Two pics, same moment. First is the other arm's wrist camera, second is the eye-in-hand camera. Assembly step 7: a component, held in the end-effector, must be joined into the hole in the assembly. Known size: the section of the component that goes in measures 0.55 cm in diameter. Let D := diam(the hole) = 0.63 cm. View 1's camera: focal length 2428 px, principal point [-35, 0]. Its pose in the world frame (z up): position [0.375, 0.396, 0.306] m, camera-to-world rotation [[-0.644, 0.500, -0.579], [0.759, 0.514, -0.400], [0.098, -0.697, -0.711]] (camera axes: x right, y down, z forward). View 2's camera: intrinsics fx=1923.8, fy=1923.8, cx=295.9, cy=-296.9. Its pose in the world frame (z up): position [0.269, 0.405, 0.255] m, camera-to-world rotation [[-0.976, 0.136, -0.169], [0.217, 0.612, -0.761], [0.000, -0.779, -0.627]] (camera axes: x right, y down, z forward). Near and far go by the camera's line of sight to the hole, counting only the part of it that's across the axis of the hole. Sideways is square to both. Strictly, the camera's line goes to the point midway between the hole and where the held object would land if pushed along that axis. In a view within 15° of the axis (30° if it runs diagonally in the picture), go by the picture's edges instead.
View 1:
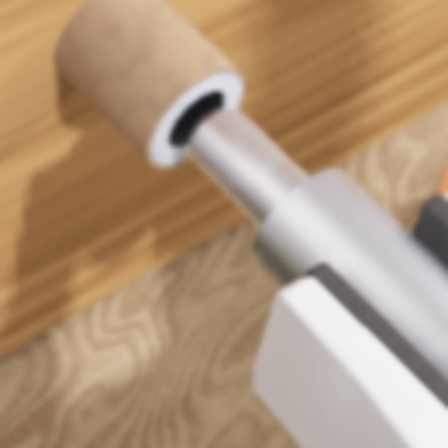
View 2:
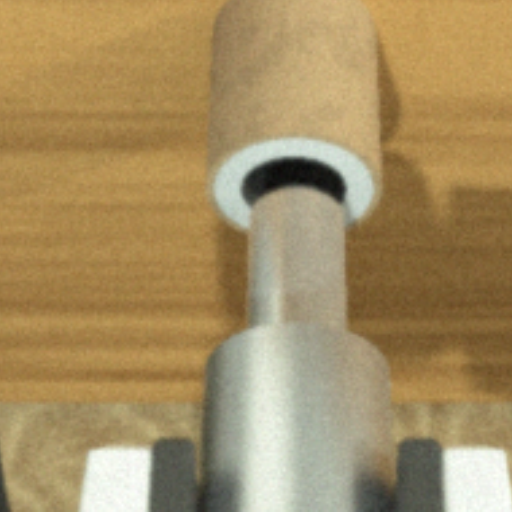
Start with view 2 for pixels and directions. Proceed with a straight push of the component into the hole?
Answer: Yes. It's lined up and straight, so guide it straight in.
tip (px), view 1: [207, 127]
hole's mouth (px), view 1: [196, 119]
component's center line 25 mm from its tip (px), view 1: [425, 340]
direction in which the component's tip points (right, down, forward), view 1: [-0.60, -0.61, 0.52]
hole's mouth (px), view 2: [293, 189]
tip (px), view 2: [296, 206]
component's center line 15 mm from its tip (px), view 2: [296, 445]
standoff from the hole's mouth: 1 mm
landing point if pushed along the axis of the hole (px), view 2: [296, 189]
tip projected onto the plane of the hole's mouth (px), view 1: [198, 118]
